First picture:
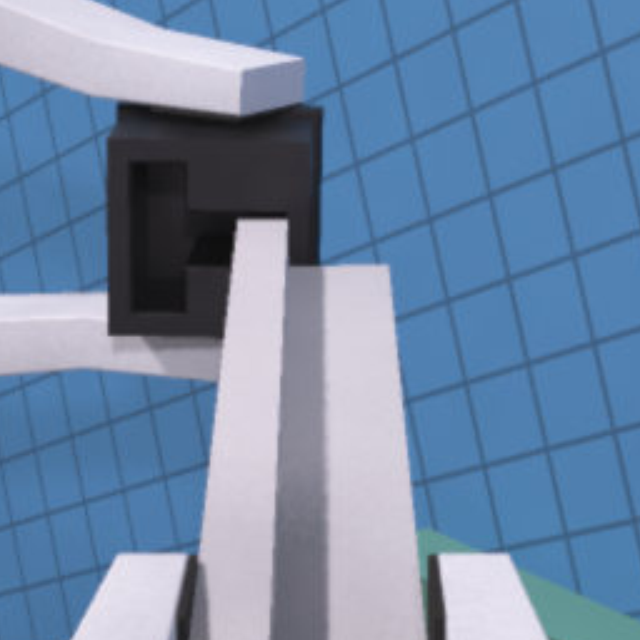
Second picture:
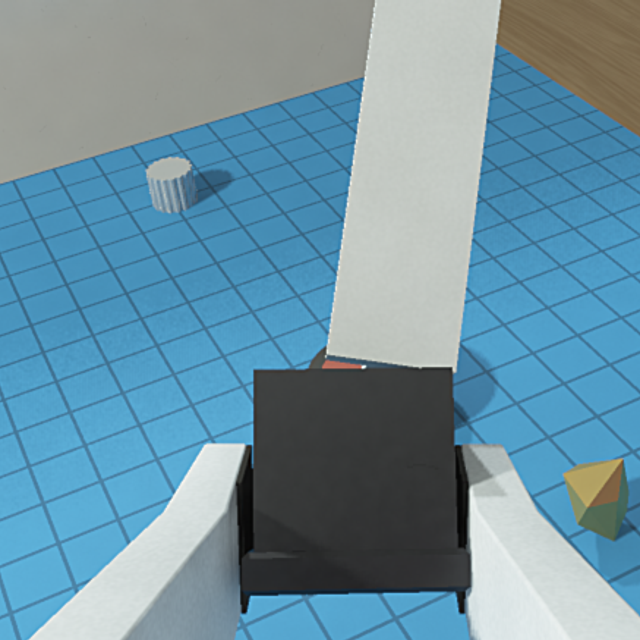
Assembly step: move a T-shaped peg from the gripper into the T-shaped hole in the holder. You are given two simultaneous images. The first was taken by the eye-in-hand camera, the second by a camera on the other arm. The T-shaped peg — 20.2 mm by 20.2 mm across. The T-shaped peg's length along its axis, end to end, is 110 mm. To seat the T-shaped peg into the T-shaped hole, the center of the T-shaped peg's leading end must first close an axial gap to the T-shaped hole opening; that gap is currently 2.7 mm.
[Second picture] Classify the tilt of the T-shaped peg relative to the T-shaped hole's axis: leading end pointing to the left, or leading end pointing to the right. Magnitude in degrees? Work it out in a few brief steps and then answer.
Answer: Leading end at [385, 371]
50 mm back along its center line: [423, 82]
If it were straight, that would be at [380, 77]
The difference has a component of 43.6 px to the right
At about 5.9 px/mm, that's 43.6 / 5.9 = 7.4 mm
Its back end leans asin(7.4 / 50) = 9° that way, so its leading end points to the left
So: 9° left
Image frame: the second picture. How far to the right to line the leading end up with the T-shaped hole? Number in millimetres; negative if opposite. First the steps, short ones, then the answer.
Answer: Leading end at [385, 371], T-shaped hole at [351, 379]
Gap along the axis ≈ 2.7 mm
Pushed straight in, it lands at [386, 388]
Its miss has a component of 34.8 px to the right
Scale that way ≈ 6.4 px/mm
Offset = 34.8 / 6.4 = 5.4 mm
So: -5.4
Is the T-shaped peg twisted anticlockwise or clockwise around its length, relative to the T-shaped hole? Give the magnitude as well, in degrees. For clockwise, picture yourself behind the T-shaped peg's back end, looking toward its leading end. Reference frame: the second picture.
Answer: 2° anticlockwise
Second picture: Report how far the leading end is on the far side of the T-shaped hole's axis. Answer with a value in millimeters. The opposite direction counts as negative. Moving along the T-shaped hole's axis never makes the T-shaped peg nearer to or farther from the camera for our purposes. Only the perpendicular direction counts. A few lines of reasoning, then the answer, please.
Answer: Leading end at [385, 371], T-shaped hole at [351, 379]
Gap along the axis ≈ 2.7 mm
Pushed straight in, it lands at [386, 388]
Its miss has a component of 9.9 px further from the camera
Scale that way ≈ 0.66 px/mm
Offset = 9.9 / 0.66 = 15.0 mm
So: +15.0
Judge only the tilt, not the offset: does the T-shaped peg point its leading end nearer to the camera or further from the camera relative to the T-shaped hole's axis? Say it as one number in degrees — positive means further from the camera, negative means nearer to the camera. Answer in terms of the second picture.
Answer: -1
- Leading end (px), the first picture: [314, 290]
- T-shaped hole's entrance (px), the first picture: [207, 240]
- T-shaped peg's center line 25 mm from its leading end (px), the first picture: [314, 361]
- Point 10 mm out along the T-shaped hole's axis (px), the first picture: [202, 254]
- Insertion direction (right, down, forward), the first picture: [0.00, -0.27, 0.96]
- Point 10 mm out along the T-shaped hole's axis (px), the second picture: [350, 312]
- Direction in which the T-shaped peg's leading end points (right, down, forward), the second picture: [-0.13, 0.98, -0.15]
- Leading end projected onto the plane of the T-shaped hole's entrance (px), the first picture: [314, 285]
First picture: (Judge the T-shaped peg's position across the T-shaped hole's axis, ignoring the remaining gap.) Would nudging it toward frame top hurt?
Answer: No
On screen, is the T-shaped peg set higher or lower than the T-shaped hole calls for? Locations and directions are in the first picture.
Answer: lower
